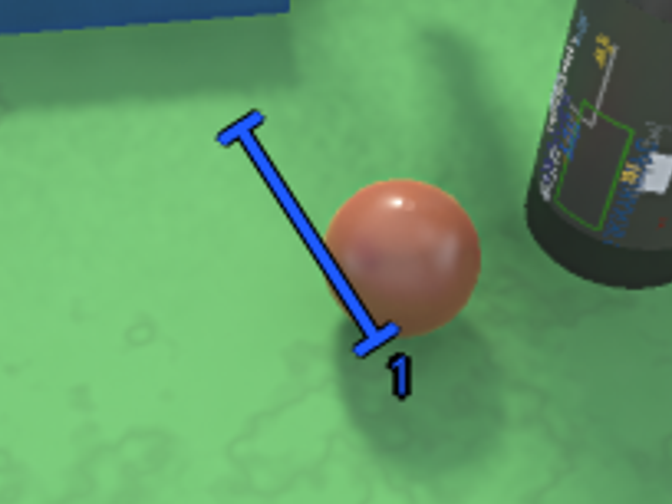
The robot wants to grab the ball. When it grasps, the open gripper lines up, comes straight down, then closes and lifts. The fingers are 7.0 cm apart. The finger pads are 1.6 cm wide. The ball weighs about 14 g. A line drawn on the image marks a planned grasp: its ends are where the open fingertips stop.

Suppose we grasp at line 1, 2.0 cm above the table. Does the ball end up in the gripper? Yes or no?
No
